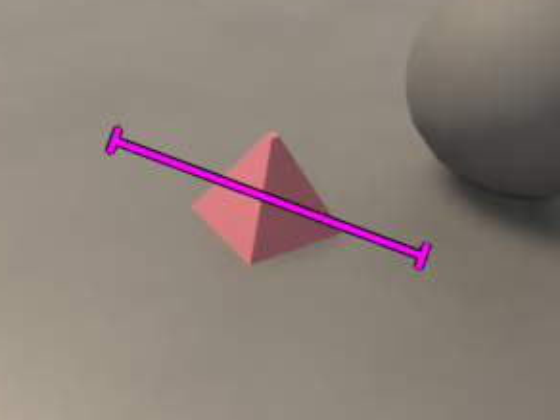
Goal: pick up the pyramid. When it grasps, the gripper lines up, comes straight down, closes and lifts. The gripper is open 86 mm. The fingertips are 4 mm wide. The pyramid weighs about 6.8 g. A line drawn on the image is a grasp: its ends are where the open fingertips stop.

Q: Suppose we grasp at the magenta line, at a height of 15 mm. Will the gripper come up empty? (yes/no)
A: yes
